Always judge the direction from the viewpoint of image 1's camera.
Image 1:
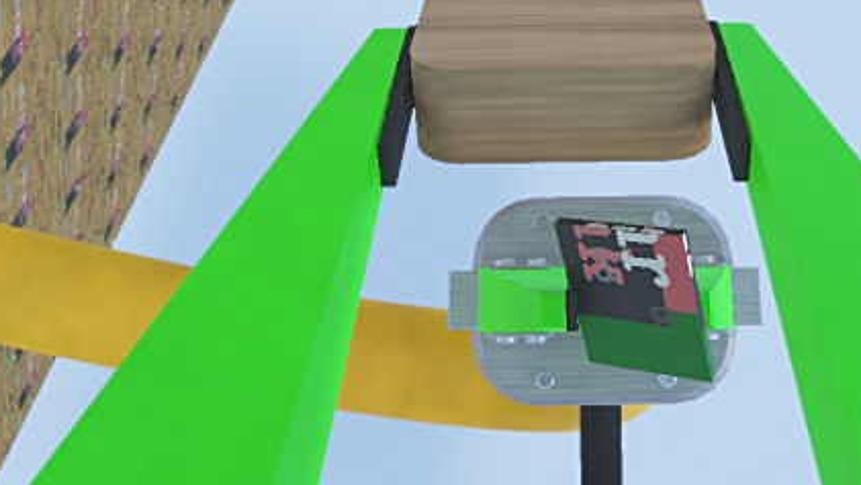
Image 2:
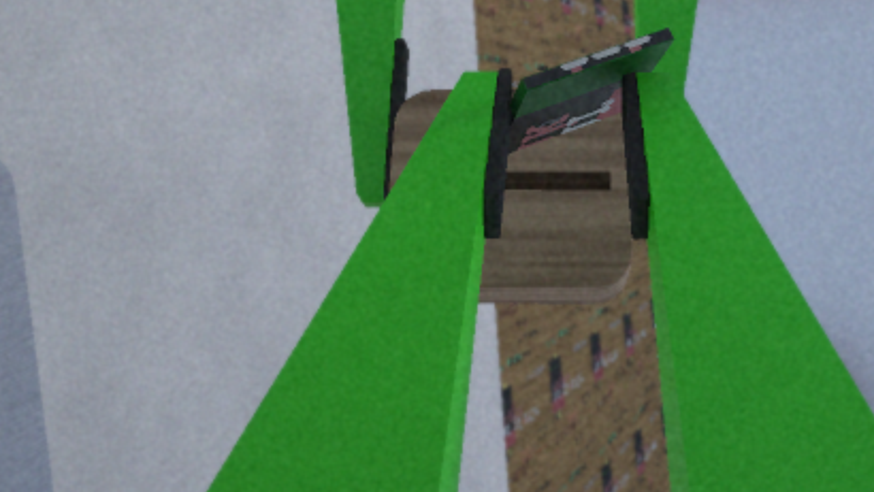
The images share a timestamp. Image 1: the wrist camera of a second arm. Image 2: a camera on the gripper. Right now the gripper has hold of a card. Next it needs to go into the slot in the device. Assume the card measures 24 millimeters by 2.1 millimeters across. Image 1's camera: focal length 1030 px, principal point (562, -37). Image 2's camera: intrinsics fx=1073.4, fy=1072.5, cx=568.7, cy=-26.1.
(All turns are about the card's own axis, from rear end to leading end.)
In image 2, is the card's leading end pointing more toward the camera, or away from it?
Away
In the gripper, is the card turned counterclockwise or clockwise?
Clockwise
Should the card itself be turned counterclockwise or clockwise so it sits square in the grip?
Counterclockwise
